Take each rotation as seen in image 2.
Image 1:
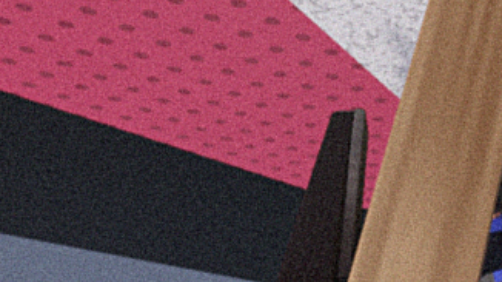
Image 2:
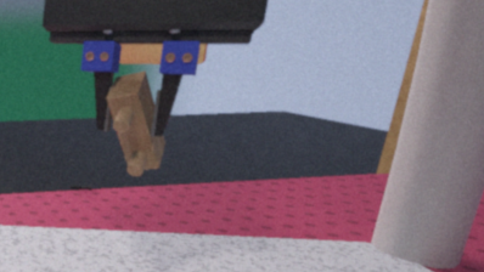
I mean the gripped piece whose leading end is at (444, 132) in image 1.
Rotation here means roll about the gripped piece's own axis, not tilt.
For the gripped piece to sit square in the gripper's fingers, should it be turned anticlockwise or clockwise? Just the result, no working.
clockwise
